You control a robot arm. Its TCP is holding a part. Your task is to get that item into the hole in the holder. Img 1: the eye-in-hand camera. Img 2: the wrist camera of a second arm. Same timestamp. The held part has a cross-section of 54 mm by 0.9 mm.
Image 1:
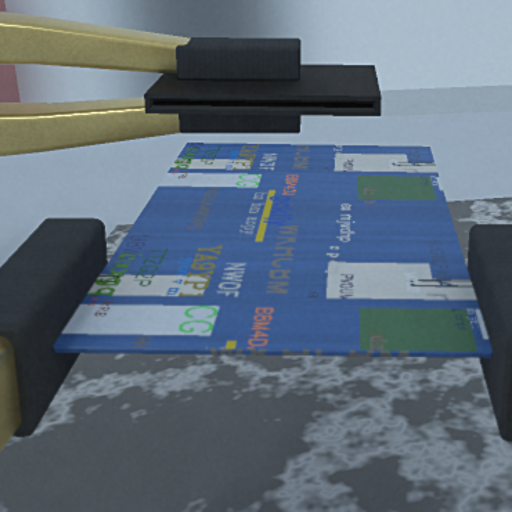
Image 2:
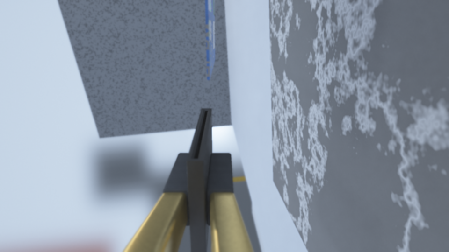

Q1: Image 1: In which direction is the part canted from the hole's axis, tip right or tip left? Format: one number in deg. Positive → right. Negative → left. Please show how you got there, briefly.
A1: Tip at (308, 146)
50 mm back along its center line: (293, 235)
If it were straight, that would be at (298, 236)
The difference has a component of 5.2 px left
At about 6.07 px/mm, that's 5.2 / 6.07 = 0.9 mm
Its rear end leans asin(0.9 / 50) = 1° that way, so its tip points right
=> 1
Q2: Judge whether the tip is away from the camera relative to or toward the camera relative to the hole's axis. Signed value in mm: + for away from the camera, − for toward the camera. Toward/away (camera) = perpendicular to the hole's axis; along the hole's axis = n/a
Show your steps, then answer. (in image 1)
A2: Image 1: tip at (308, 146), hole at (263, 104)
Image 2: tip at (212, 67), hole at (202, 127)
Let g be the gap along the axis, d the offset away from image 1's camera, and s the offset to the right in image 1
s ≈ 12.4 mm
In image 1 it looks 5.4 mm out along the axis: 0.27 g + 0.96 d - 0.11 s = 5.4
In image 2 it looks 24.6 mm out along the axis: 0.94 g - 0.1 d + 0.32 s = 24.6
Solving: g = 22.0 mm, d = 0.8 mm
=> 0.8
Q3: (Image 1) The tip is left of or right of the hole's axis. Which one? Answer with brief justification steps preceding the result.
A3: Tip at (308, 146), hole at (263, 104)
Gap along the axis ≈ 22.0 mm
Pushed straight in, it lands at (311, 119)
Its miss has a component of 50.4 px right
Scale that way ≈ 4.06 px/mm
Offset = 50.4 / 4.06 = 12.4 mm
=> Right
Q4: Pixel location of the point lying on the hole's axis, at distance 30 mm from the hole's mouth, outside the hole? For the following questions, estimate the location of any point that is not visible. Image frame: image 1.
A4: (251, 140)
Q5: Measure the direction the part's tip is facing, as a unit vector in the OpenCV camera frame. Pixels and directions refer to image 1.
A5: [-0.01, -0.29, 0.96]
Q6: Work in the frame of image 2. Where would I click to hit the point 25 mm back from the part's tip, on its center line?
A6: (210, 1)
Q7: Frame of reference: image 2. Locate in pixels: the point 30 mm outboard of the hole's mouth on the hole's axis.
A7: (200, 49)
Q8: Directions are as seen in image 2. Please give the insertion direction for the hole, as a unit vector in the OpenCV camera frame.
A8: [0.00, 0.94, 0.33]
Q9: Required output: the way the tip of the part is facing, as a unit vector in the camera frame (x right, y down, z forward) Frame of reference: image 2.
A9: [0.00, 0.94, 0.34]
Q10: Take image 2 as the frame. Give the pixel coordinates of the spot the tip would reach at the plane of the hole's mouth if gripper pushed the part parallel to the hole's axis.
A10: (212, 118)
